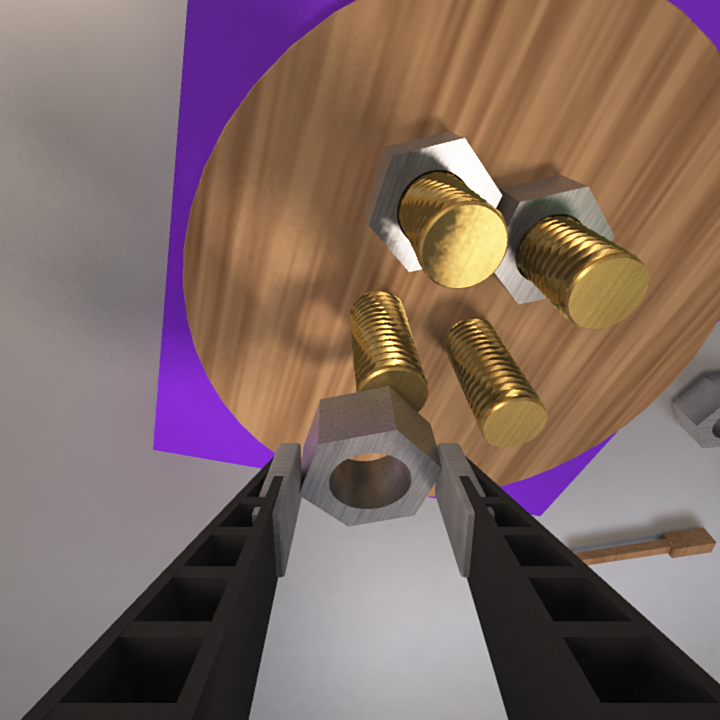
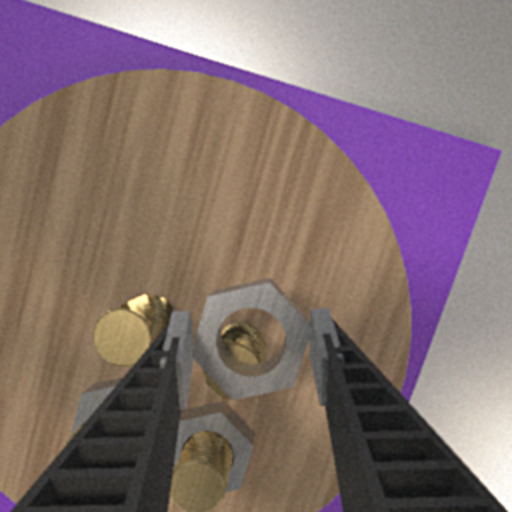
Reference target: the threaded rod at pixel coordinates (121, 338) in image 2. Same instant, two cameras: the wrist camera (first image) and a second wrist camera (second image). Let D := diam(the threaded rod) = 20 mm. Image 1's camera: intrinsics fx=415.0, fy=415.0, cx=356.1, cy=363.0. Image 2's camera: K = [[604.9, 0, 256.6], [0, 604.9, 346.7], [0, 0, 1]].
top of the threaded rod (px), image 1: (514, 425)
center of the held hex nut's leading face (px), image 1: (365, 435)
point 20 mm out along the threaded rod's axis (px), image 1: (544, 480)
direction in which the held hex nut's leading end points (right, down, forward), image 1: [-0.04, -0.55, 0.83]
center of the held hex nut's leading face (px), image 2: (253, 332)
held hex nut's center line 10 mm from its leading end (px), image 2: (252, 338)
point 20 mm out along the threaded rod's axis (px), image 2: (104, 349)
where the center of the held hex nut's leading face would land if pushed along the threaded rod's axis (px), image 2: (253, 332)
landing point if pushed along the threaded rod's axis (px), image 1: (365, 434)
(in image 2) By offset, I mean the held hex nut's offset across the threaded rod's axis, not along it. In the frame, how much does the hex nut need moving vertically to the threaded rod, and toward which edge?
2.2 mm, toward the bottom edge
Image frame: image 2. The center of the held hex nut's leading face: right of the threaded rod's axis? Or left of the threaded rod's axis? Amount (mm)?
43.0 mm right
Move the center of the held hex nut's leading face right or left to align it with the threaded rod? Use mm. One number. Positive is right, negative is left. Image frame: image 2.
-43.0
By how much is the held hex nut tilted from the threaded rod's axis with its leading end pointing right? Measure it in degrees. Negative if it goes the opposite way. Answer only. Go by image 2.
-1
